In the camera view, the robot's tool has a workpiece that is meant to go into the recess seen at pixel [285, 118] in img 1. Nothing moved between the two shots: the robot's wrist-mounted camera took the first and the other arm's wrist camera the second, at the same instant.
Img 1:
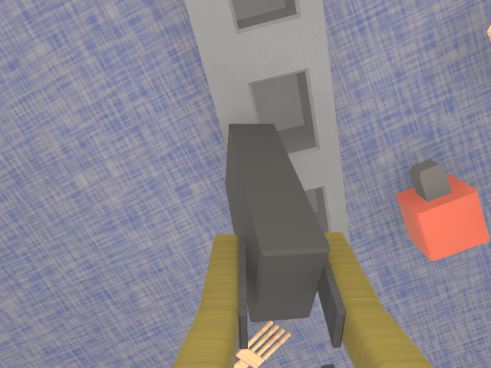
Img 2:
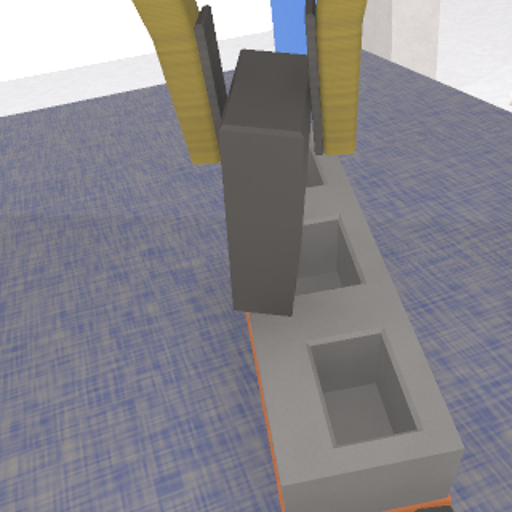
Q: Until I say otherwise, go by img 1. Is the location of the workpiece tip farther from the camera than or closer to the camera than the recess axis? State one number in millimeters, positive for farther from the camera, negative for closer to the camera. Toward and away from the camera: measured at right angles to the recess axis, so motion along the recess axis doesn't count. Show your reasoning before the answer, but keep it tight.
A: Img 1: leading end at (248,154), recess at (285,118)
Img 2: leading end at (268,277), recess at (318,252)
Let g be the gap along the axis, d the offset away from img 1's camera, and s the offset to the right in img 1
s ≈ -19.3 mm
In img 1 it looks 7.4 mm out along the axis: 0.37 g + 0.92 d + 0.15 s = 7.4
In img 2 it looks -7.5 mm out along the axis: 0.73 g - 0.67 d + 0.17 s = -7.5
Solving: g = 3.3 mm, d = 9.9 mm
So: 9.9

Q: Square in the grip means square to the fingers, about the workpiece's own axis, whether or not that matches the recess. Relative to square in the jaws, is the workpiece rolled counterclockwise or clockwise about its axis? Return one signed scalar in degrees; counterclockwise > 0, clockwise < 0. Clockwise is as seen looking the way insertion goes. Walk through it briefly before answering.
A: Across its leading end, its midline runs from (228,154) to (266,154)
Square in the fingers, that would run from (228,156) to (267,152)
So it's rolled about 5° clockwise
So: -5

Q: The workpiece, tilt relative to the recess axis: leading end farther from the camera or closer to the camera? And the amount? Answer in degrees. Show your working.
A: If it were straight, the workpiece would be seen about 26° from end-on
It's seen about 33° from end-on
Its back end leans 33 - 26 = 7° farther from the camera, so its leading end points closer to the camera
So: closer, 7°

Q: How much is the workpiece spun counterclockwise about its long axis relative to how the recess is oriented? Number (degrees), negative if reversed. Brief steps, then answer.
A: Across its leading end, its midline runs from (228,154) to (266,154)
Matched to the recess, that would run from (229,159) to (266,149)
So it's rolled about 17° clockwise
So: -17

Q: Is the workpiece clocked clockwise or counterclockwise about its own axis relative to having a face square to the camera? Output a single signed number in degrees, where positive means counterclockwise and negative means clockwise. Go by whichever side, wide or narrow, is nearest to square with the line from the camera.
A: -19

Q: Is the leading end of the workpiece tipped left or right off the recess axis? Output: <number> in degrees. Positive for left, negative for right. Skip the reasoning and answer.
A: 4
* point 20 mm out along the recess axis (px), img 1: (293,137)
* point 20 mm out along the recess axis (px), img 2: (316,207)
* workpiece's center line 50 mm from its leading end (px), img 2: (269,159)
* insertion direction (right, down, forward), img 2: [0.06, 0.66, 0.75]
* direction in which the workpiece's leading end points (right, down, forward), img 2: [-0.03, 0.57, 0.82]
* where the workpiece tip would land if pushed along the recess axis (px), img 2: (269,283)
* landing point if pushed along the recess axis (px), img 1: (247,151)
